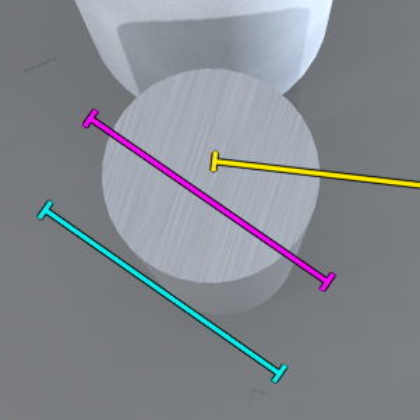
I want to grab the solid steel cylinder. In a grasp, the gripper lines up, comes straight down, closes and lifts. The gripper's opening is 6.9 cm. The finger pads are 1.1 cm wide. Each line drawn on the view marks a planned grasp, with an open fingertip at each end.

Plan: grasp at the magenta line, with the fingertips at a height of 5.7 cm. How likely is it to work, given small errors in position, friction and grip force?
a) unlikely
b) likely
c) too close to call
b
